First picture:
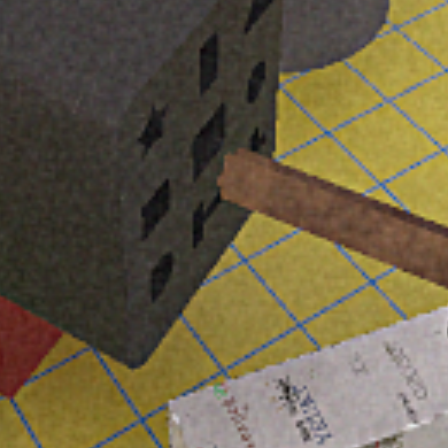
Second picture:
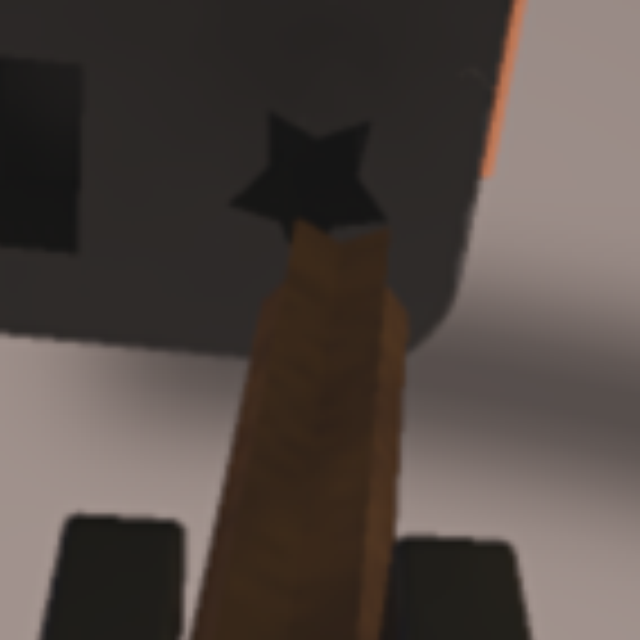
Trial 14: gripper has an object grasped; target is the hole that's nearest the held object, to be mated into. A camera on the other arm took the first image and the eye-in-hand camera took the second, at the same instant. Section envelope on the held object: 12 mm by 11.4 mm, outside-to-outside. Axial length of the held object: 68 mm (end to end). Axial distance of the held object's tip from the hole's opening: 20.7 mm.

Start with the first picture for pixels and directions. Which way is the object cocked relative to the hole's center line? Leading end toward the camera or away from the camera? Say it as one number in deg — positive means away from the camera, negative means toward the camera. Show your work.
If it were straight, the object would be seen about 72° from end-on
It's seen about 75° from end-on
Its back end leans 75 - 72 = 3° away from the camera, so its leading end points toward the camera
=> -3

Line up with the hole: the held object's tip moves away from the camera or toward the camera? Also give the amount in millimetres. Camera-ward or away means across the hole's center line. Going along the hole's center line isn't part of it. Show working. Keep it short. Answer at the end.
The first picture: leading end at (226, 170), hole at (153, 129)
The second picture: leading end at (337, 282), hole at (311, 186)
Let g be the gap along the axis, d the offset away from the first picture's camera, and s the offset downward in the first picture
s ≈ 1.7 mm
In the first picture it looks 18.7 mm out along the axis: 0.92 g + 0.38 d = 18.7
In the second picture it looks 7.4 mm out along the axis: 0.34 g - 0.82 d - 0.46 s = 7.4
Solving: g = 20.9 mm, d = -1.3 mm
=> Away, 1.3 mm
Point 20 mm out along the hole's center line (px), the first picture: (228, 163)
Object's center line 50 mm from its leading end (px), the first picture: (443, 256)
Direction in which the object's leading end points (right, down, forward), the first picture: [-0.88, -0.29, 0.39]
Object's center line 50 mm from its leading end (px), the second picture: (291, 622)
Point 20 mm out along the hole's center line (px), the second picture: (312, 276)
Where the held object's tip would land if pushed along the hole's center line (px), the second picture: (333, 188)
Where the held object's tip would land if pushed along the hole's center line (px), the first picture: (148, 135)

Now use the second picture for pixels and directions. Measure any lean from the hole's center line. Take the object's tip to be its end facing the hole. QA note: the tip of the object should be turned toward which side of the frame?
Left

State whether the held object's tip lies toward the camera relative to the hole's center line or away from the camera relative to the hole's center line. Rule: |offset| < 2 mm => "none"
none
